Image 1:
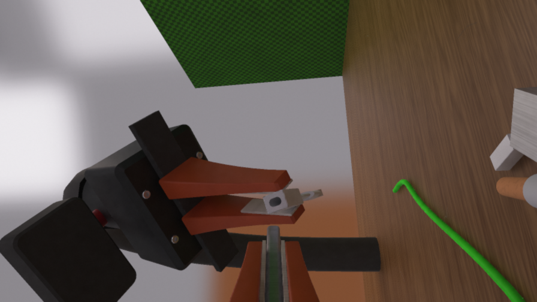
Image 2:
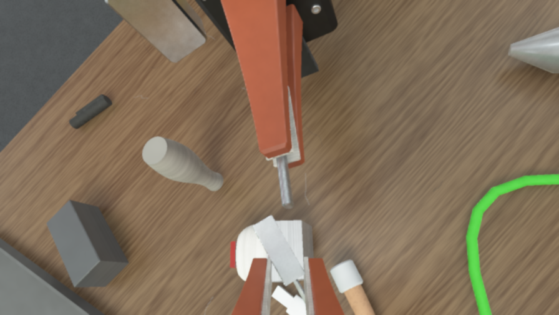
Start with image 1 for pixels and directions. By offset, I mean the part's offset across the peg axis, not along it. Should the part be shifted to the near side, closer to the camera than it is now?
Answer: No
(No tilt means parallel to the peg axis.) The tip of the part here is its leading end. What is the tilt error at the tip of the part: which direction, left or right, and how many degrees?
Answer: Left, 21°
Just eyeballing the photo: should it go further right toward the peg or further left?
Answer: It should go further left.
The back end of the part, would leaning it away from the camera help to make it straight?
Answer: No
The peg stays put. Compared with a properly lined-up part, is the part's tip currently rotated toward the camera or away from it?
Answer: The tip is rotated 18° toward the camera.
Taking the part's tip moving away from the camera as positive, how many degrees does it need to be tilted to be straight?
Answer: 18°
